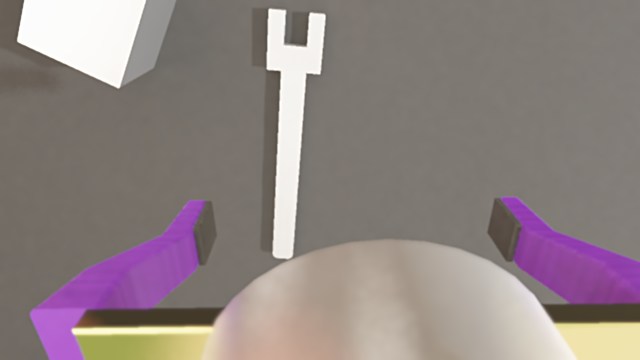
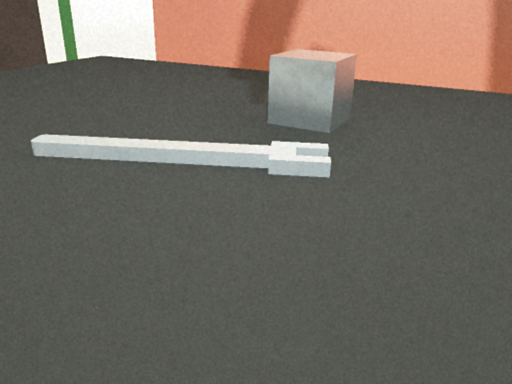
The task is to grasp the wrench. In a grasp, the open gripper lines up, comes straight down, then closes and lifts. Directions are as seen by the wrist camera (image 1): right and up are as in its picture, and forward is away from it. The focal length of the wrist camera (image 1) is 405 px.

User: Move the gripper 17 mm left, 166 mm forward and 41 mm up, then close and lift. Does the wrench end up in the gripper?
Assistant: Yes.

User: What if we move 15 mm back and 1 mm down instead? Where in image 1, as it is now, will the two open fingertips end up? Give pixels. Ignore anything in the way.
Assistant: [200, 227] and [513, 223]
